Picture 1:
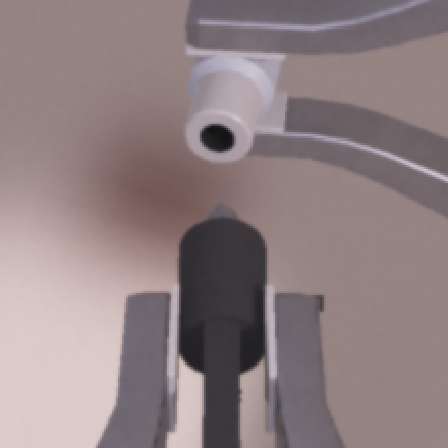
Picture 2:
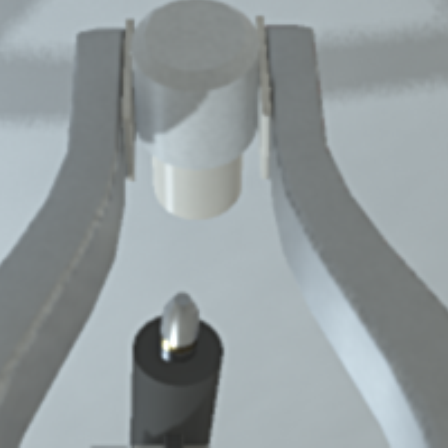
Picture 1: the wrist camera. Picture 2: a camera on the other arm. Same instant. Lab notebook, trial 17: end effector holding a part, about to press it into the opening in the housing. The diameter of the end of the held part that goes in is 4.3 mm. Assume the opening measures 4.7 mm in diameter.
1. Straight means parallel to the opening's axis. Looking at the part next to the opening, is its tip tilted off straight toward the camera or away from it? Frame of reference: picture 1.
Its tip is tilted off away from the camera.
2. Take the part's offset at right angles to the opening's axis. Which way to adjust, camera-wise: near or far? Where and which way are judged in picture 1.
Far.
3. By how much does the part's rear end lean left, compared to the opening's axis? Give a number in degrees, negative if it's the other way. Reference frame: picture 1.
-8
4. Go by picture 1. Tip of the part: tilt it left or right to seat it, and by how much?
Right by 8°
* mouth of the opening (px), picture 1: [217, 138]
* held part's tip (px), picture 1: [222, 209]
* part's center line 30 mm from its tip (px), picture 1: [221, 379]
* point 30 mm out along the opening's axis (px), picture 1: [175, 294]
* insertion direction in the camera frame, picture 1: [0.17, -0.66, 0.73]
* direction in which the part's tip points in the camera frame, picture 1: [0.00, -0.61, 0.80]
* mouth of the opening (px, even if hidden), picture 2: [198, 185]
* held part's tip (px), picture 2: [182, 298]
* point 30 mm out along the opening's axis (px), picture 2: [201, 336]
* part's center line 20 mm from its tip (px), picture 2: [172, 413]
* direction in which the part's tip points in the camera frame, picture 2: [0.07, -0.85, -0.52]
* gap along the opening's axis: 16.2 mm
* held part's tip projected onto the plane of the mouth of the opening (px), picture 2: [179, 213]
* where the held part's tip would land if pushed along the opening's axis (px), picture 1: [242, 129]
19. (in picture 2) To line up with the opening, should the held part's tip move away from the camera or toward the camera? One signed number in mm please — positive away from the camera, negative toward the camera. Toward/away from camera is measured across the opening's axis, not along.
3.6
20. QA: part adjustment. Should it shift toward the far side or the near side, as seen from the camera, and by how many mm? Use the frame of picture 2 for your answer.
Far side, 3.6 mm
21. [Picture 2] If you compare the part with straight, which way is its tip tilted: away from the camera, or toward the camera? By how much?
Away from the camera, 9 degrees
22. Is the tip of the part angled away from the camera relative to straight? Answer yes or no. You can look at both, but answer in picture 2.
yes
